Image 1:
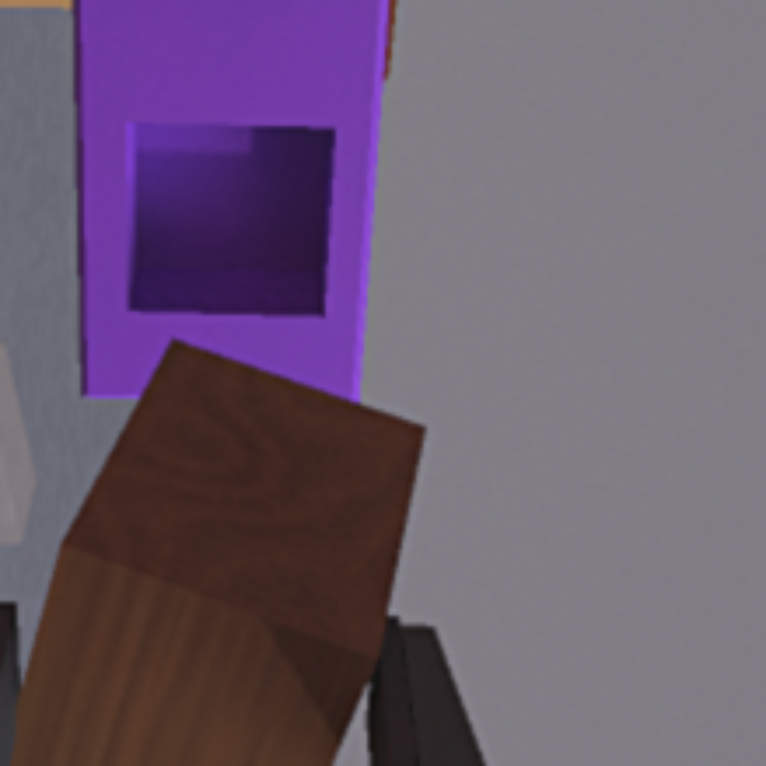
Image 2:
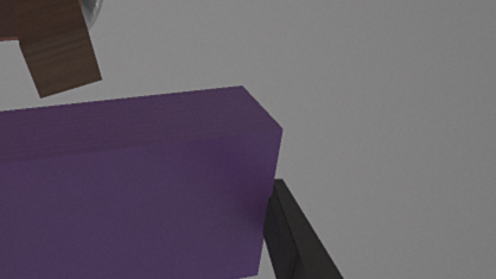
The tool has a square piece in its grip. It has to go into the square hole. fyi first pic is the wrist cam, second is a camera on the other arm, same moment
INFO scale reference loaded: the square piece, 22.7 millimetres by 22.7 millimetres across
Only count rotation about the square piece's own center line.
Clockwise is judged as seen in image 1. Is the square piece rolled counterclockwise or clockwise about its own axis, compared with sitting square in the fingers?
clockwise
